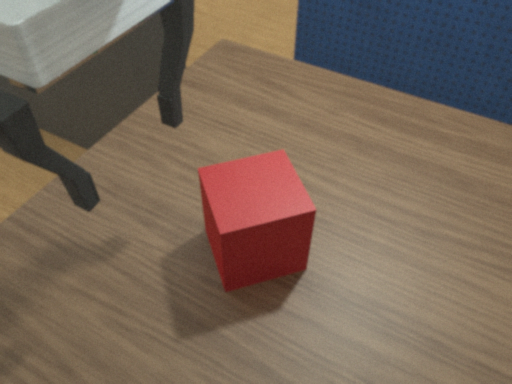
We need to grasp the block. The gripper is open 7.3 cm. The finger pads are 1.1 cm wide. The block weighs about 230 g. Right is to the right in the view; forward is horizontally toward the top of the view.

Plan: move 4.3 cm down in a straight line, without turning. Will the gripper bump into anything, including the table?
No
